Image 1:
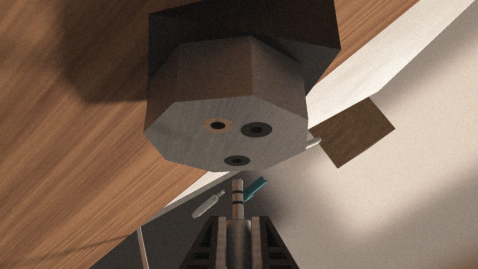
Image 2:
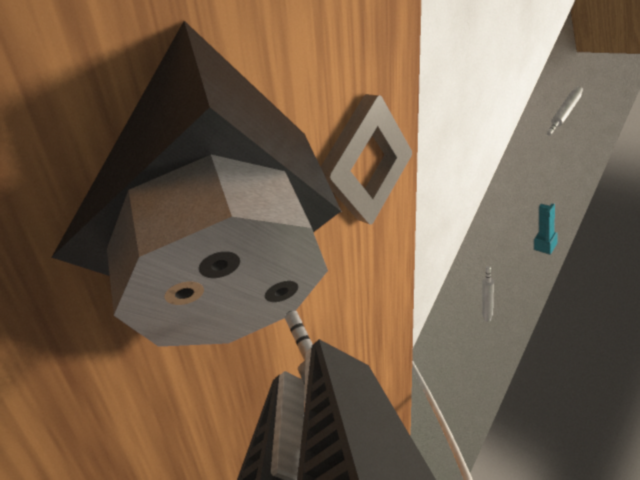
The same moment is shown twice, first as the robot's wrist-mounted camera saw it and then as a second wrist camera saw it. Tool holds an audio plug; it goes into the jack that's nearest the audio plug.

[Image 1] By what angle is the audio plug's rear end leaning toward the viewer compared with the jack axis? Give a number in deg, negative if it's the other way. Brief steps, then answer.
If it were straight, the audio plug would be seen about 69° from end-on
It's seen about 74° from end-on
Its rear end leans 74 - 69 = 5° away from the viewer, so its tip points toward the viewer
Answer: -5
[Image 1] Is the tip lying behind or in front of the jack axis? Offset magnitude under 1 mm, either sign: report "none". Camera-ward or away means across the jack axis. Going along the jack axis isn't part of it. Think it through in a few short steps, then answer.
Image 1: tip at [237, 179], jack at [237, 160]
Image 2: tip at [289, 313], jack at [281, 291]
Let g be the gap along the axis, d the offset away from image 1's camera, and s the offset to the right in image 1
s ≈ 0.0 mm
In image 1 it looks 6.2 mm out along the axis: 0.92 g + 0.4 d = 6.2
In image 2 it looks 0.0 mm across the axis (right is positive): 0.67 d + 0.74 s = 0.0
Solving: g = 6.7 mm, d = 0.0 mm
Answer: none
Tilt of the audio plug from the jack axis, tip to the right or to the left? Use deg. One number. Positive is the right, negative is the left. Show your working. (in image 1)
Tip at [237, 179]
20 mm back along its center line: [238, 240]
If it were straight, that would be at [237, 240]
The difference has a component of 0.8 px to the right
At about 3.19 px/mm, that's 0.8 / 3.19 = 0.3 mm
Its rear end leans asin(0.3 / 20) = 1° that way, so its tip points to the left
Answer: -1
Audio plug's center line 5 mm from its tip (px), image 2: [297, 329]
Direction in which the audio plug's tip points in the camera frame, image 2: [-0.42, -0.74, 0.52]
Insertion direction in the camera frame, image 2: [-0.35, -0.74, 0.58]
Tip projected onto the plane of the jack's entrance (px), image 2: [281, 291]
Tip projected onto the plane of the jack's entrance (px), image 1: [237, 160]
